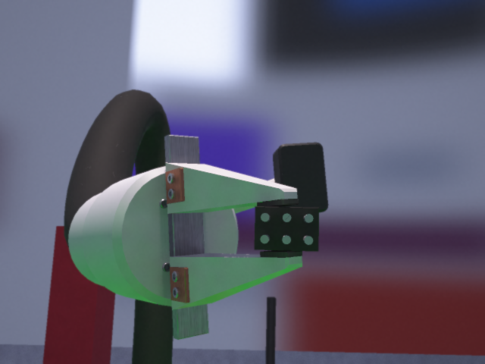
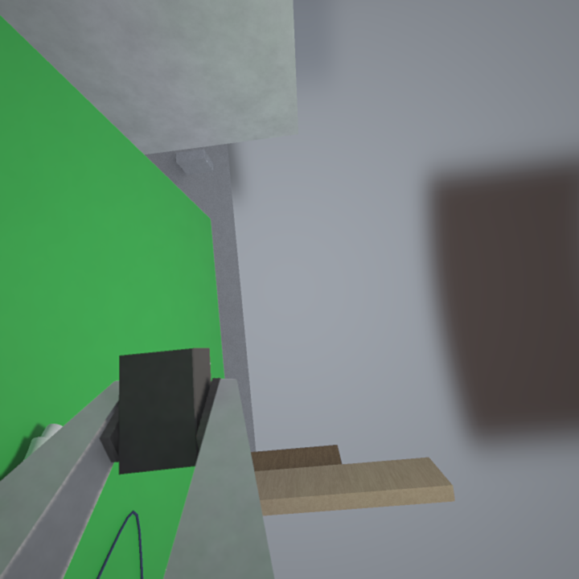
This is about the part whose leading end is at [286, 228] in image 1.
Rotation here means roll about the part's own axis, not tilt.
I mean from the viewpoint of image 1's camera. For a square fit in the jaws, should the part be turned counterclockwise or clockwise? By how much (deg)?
5° counterclockwise

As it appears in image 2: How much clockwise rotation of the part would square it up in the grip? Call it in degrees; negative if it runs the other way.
5

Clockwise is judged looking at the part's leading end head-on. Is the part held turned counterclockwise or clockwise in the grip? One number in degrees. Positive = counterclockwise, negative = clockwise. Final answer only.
-5

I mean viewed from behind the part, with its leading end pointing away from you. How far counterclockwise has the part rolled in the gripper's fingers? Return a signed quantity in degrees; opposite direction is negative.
5
